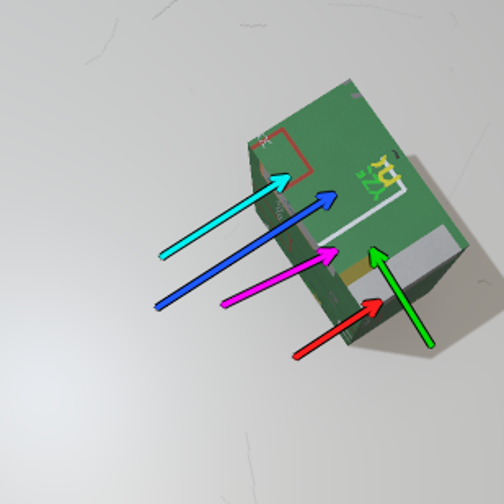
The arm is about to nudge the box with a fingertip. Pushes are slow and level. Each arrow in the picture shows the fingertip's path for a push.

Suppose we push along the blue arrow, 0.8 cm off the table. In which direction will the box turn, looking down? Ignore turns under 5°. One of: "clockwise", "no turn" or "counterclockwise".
clockwise
